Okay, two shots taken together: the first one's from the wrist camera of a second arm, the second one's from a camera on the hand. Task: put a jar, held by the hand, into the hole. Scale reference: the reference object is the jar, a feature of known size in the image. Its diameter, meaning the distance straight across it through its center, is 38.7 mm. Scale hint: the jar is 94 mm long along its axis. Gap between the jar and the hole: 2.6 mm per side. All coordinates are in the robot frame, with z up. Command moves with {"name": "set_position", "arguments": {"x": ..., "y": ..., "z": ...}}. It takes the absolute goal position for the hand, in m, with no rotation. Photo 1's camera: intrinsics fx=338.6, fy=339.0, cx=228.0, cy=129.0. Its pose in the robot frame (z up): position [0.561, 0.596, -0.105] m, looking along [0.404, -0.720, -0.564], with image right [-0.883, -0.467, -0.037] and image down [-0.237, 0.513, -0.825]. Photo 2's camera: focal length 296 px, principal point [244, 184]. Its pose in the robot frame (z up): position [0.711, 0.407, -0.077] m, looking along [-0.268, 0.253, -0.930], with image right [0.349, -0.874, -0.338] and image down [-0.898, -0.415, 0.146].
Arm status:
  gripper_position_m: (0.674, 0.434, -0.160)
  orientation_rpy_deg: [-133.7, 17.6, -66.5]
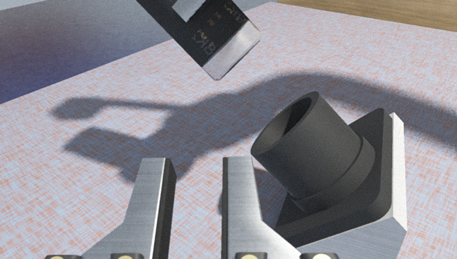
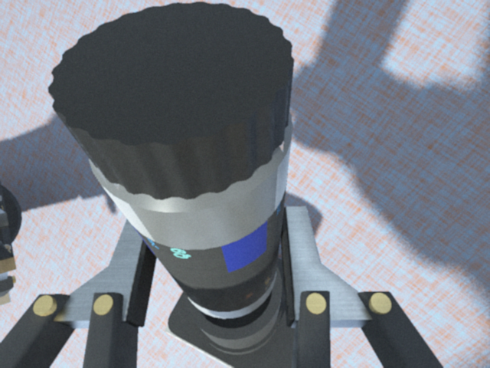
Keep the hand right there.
{"name": "set_position", "arguments": {"x": 0.674, "y": 0.434, "z": -0.160}}
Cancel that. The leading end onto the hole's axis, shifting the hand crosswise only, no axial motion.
{"name": "set_position", "arguments": {"x": 0.677, "y": 0.439, "z": -0.164}}
